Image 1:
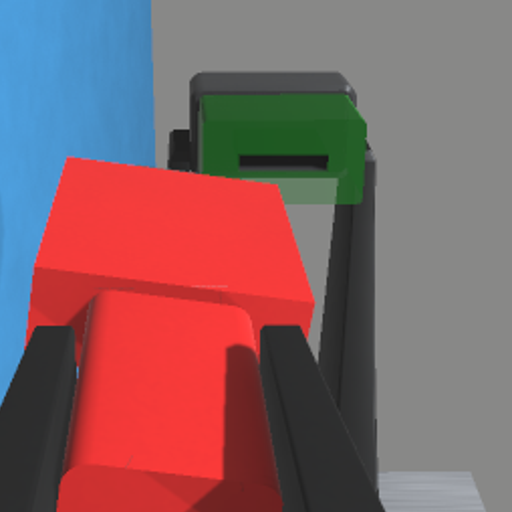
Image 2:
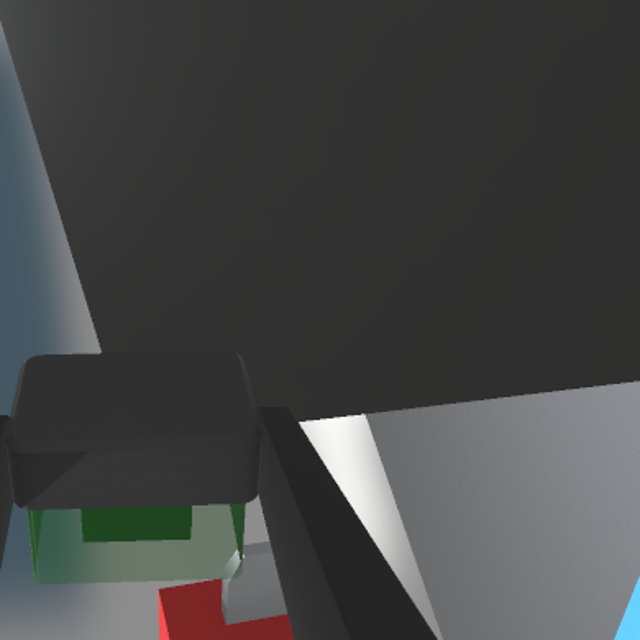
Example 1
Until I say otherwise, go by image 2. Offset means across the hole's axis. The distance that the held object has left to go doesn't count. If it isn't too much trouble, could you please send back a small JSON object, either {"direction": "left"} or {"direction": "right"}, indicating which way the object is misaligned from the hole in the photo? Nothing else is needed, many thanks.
{"direction": "right"}

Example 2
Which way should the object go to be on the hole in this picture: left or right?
left
